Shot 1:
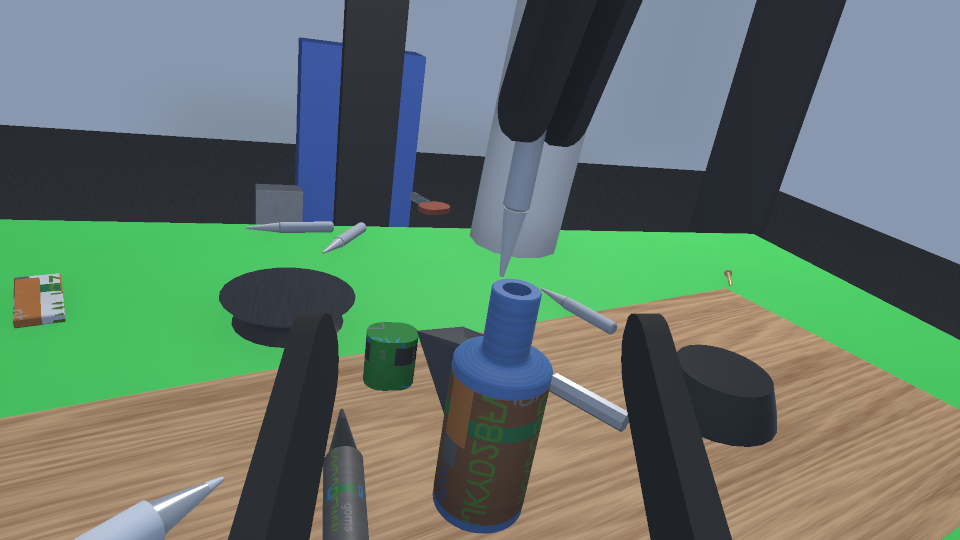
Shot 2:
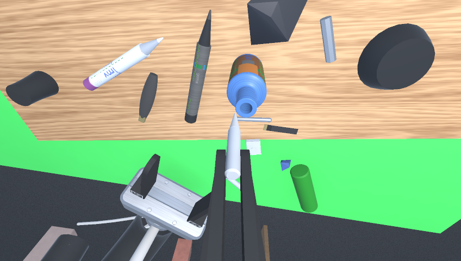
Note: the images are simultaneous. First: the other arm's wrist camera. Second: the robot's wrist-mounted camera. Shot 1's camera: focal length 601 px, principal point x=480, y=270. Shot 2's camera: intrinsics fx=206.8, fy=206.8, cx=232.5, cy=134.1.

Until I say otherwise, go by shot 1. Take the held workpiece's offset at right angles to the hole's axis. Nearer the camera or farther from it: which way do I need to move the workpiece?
Farther from it.
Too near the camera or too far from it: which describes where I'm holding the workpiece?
Too near the camera.
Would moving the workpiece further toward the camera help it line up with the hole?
No
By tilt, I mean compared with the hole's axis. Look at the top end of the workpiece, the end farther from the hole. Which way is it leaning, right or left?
Right
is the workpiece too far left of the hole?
yes
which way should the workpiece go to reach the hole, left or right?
right
